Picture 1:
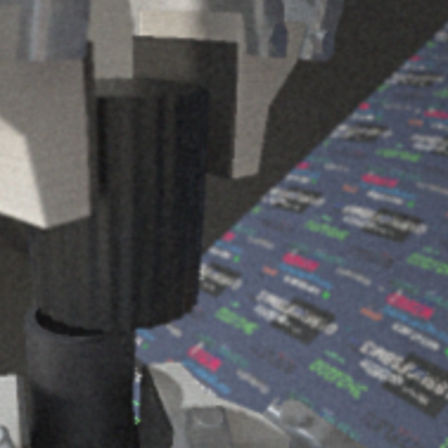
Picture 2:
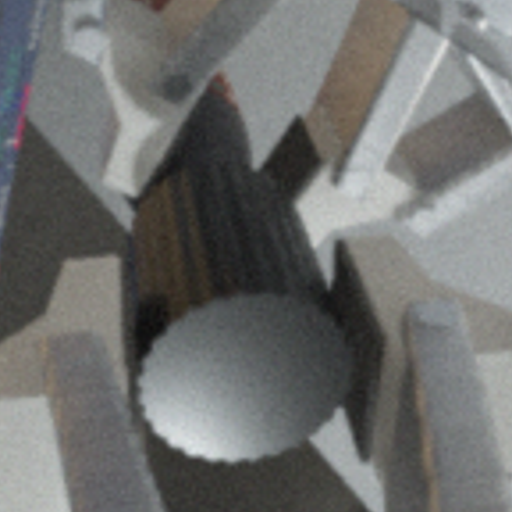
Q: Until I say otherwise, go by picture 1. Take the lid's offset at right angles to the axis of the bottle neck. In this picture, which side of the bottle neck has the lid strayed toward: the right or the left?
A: It has strayed toward the right.
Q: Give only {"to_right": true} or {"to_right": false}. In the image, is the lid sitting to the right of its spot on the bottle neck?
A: {"to_right": true}
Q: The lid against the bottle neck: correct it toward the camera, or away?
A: away
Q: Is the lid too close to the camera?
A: Yes.
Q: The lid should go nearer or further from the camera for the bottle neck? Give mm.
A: Further, 8.6 mm.
